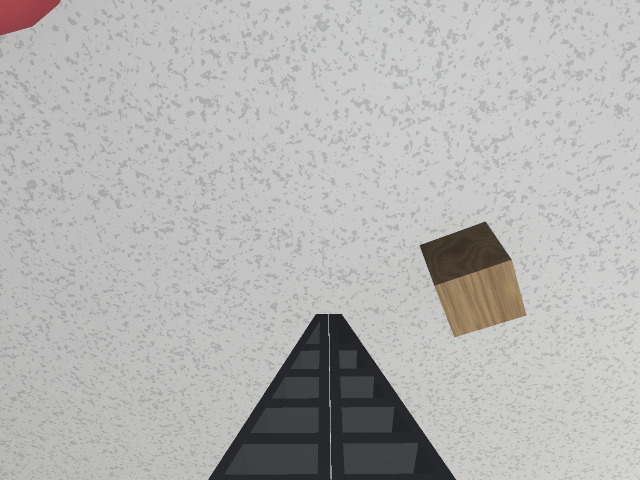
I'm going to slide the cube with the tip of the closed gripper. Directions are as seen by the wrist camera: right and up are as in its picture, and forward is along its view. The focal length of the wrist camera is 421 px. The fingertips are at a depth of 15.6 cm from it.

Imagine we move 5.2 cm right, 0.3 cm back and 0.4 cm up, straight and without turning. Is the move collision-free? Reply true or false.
false

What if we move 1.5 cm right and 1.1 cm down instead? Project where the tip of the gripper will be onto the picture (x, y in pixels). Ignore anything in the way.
[370, 359]

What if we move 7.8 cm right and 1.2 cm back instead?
[558, 336]

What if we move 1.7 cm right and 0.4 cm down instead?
[374, 339]
